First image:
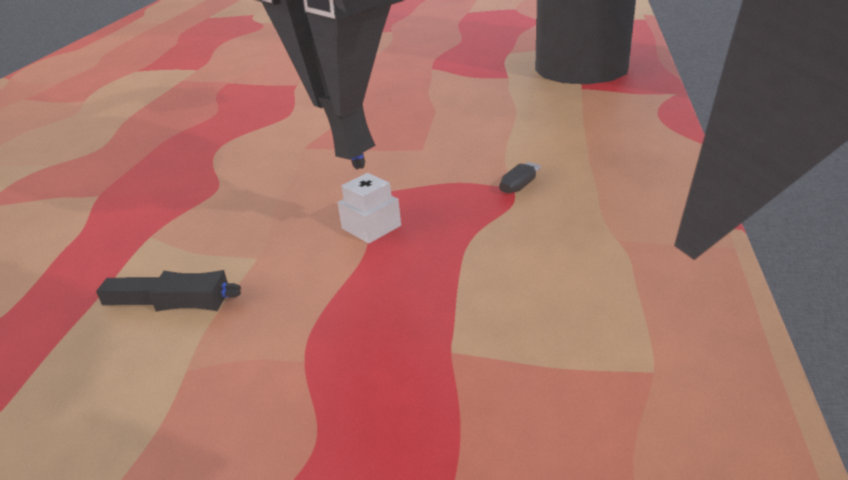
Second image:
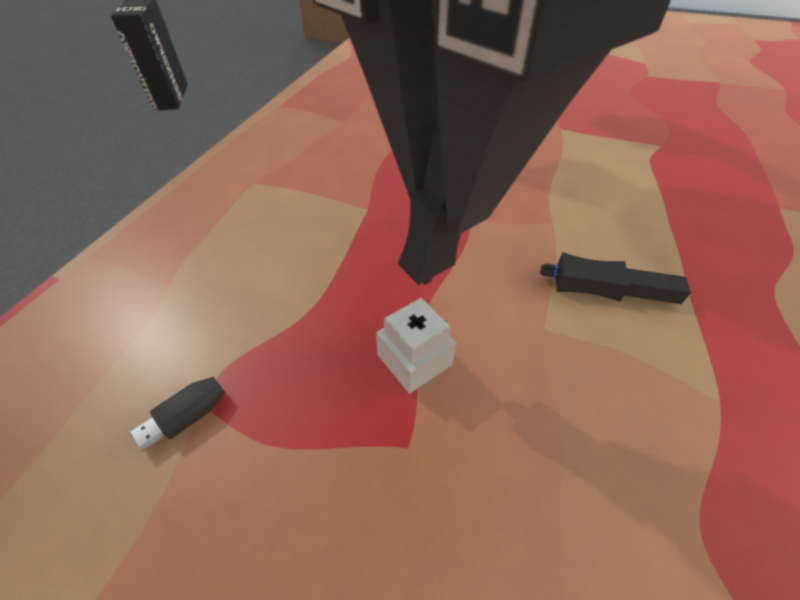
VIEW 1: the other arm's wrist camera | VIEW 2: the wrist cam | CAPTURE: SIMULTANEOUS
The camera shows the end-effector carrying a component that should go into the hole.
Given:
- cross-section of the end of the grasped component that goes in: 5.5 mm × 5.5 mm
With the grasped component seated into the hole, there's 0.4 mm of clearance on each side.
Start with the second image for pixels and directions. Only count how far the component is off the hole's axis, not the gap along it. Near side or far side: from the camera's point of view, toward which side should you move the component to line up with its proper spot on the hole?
Near side

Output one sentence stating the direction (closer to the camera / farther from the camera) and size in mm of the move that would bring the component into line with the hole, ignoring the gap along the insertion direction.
Move it 7.2 mm closer to the camera.

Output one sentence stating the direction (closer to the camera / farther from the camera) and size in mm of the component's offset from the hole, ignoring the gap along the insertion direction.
The component is 7.2 mm farther from the camera.

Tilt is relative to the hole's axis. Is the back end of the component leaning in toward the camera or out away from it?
toward

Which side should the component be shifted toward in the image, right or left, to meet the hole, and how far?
Left, 0.7 mm

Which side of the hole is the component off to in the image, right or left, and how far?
Right, 0.7 mm

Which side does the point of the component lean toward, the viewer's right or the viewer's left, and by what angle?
The viewer's left, 7°

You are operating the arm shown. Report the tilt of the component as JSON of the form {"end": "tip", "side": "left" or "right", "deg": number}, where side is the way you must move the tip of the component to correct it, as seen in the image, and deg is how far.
{"end": "tip", "side": "right", "deg": 7}

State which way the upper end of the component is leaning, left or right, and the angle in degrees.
Right, 7 degrees
